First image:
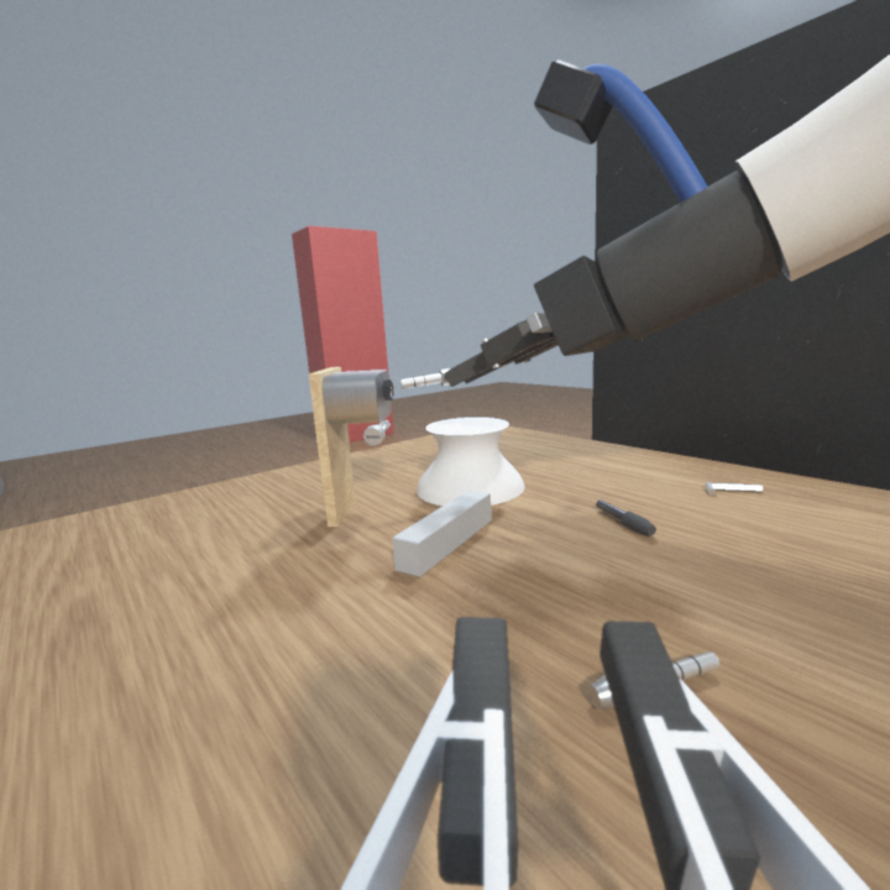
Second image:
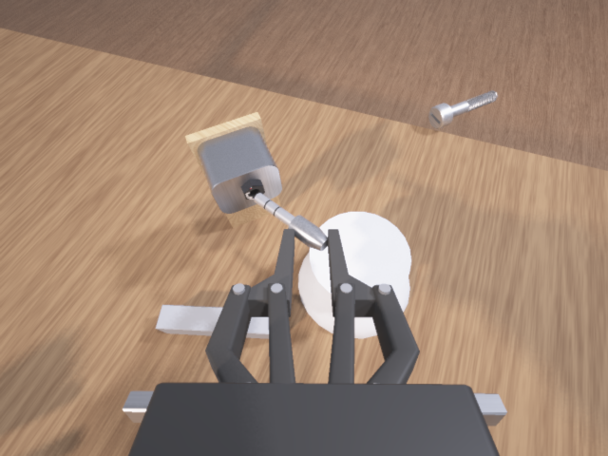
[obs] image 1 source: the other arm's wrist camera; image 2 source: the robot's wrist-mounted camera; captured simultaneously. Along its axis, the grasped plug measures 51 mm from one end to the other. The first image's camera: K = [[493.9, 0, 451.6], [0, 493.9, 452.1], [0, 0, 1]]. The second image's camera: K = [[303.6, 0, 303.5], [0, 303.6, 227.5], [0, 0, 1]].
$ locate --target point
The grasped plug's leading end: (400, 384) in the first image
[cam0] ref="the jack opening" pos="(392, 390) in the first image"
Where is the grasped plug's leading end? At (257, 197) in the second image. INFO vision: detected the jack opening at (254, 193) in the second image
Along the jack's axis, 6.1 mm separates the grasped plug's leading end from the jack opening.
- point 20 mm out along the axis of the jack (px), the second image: (265, 219)
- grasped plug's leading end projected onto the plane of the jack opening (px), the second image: (253, 189)
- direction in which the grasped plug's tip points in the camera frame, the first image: [-0.93, 0.20, -0.32]
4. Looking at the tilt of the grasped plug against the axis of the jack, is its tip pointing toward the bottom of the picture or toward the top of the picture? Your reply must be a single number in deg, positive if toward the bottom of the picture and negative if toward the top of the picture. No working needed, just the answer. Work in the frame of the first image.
6
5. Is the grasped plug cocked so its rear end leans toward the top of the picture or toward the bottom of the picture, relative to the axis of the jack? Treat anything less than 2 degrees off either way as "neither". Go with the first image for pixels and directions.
up
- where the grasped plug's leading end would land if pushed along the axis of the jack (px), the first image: (391, 385)
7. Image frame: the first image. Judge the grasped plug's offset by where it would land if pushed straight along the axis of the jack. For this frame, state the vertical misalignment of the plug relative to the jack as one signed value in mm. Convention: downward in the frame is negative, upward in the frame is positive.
+3.4 mm
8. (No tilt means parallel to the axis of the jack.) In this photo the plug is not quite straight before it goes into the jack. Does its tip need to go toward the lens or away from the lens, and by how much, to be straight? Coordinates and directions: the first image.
Away from the lens, 25°
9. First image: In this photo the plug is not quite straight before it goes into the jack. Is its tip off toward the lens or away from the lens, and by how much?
Toward the lens, 25°
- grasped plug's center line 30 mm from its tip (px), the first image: (441, 378)
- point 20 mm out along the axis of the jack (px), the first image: (420, 388)
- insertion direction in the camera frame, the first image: [-1.00, 0.03, 0.09]
